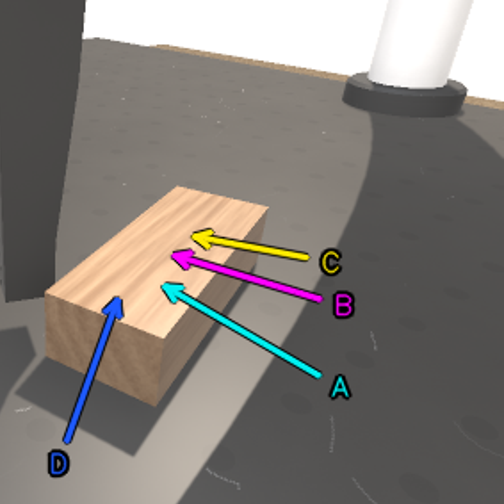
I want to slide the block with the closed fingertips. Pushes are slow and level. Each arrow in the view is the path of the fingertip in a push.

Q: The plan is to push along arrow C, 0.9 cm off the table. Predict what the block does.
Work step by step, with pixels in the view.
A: The push goes from (306, 257) to (195, 236).
In the view, it goes mostly left.
The center of mass is at (168, 273). Projected to the push's height, it's at (167, 283).
The push's line passes above the center of mass.
Pushing left, above the center of mass, turns it counterclockwise.
Answer: It slides, and turns counterclockwise by about 30° (seen from above).
